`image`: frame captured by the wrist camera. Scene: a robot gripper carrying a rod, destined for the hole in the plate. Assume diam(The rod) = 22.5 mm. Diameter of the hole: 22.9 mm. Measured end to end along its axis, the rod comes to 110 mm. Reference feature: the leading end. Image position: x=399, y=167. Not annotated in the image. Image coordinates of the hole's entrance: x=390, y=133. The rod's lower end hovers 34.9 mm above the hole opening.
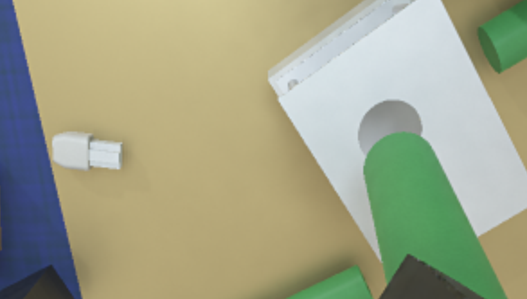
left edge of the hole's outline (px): x=358, y=133
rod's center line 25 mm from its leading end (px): x=410, y=197
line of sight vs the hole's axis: 14.2°
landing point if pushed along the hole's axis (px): x=382, y=145

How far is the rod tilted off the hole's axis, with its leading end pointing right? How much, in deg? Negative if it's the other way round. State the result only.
2.5

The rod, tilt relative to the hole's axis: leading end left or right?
right

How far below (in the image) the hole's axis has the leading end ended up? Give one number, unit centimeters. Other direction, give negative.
0.44

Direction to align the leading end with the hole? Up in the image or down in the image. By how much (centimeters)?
0.44 cm up

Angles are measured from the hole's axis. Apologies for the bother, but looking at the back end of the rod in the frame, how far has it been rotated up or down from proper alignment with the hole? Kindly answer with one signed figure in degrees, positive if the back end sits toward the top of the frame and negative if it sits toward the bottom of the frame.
-6.7°

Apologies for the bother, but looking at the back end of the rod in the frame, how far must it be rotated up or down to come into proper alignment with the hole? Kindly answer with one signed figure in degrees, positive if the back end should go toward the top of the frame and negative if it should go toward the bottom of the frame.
+6.7°
